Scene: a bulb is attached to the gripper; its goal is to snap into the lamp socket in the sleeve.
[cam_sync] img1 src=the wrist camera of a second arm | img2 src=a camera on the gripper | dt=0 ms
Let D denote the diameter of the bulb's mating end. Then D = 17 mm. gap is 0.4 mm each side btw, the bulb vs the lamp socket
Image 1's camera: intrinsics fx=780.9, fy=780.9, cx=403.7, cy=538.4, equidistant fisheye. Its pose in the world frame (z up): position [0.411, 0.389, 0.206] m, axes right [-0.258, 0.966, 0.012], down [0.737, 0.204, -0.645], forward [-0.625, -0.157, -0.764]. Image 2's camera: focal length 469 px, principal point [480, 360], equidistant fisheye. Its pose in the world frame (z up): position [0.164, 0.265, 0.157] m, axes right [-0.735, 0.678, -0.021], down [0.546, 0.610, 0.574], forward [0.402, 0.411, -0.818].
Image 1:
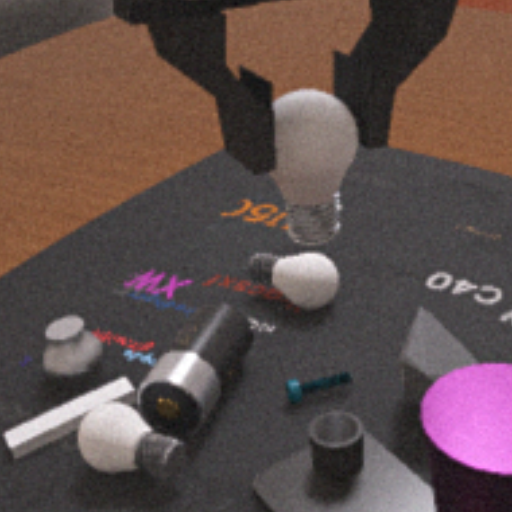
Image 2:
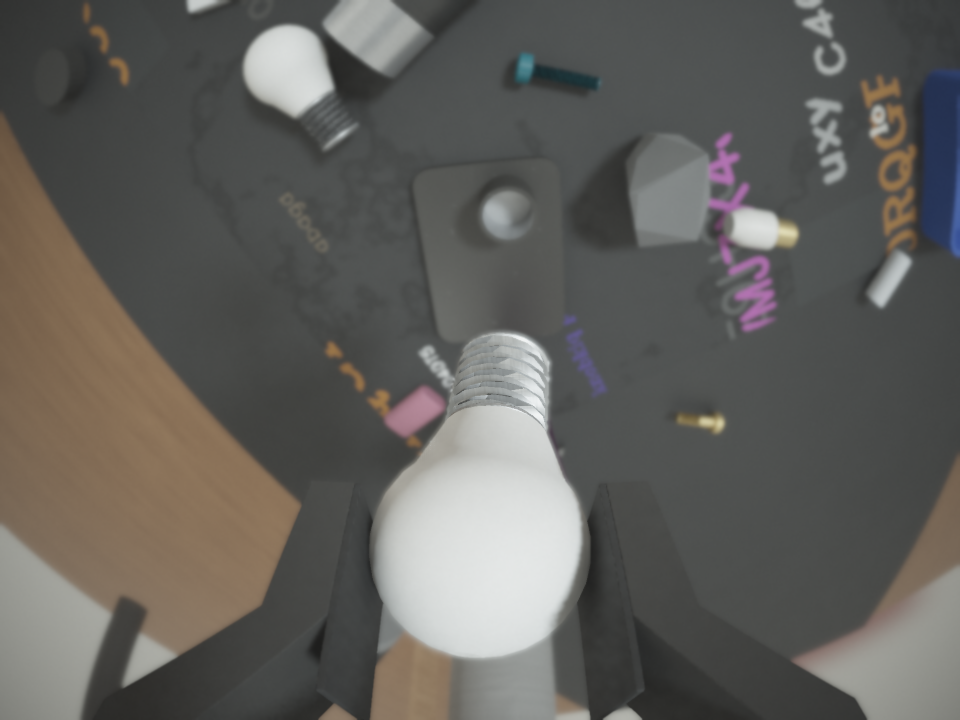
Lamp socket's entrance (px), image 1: [335, 428]
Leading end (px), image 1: [313, 230]
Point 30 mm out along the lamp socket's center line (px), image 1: [332, 368]
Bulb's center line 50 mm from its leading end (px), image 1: [303, 99]
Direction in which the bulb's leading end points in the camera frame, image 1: [-0.02, 0.48, 0.88]
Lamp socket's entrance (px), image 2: [508, 215]
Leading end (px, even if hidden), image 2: [503, 363]
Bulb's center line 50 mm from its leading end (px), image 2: [466, 649]
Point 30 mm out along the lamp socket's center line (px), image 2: [512, 246]
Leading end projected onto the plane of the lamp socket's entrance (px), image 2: [497, 215]
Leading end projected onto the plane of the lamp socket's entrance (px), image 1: [327, 432]
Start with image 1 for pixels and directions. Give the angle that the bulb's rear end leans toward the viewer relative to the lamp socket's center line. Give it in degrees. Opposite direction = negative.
+12
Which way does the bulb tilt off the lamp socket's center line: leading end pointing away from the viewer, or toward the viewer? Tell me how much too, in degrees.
Away, 12°
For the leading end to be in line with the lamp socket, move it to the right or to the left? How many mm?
Right, 3.4 mm
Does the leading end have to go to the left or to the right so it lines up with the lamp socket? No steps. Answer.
Right
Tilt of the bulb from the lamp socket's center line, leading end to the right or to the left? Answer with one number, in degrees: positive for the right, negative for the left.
+1
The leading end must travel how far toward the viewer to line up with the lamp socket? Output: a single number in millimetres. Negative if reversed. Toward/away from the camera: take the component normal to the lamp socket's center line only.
-1.6
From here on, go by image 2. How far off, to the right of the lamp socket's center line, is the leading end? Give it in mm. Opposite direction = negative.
-3.7
